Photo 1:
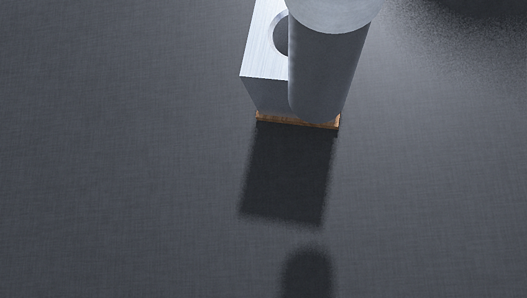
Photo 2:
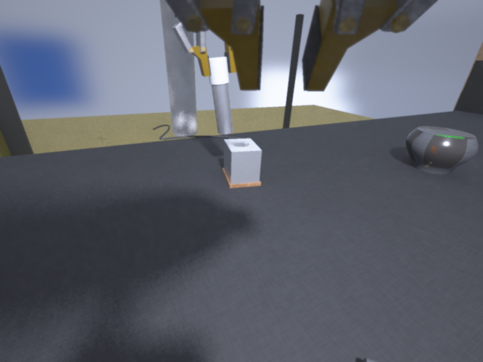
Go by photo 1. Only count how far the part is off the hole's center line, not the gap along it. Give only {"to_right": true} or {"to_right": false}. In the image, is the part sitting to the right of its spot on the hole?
{"to_right": true}

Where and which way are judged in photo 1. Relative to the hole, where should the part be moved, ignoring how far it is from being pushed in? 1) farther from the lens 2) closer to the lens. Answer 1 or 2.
1

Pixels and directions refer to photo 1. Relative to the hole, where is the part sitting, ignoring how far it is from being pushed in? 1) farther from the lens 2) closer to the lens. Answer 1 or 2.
2

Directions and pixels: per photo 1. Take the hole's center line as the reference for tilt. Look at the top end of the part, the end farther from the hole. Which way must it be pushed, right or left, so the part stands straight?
Left

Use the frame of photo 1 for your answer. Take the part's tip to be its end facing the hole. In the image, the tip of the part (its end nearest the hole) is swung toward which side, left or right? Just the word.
left
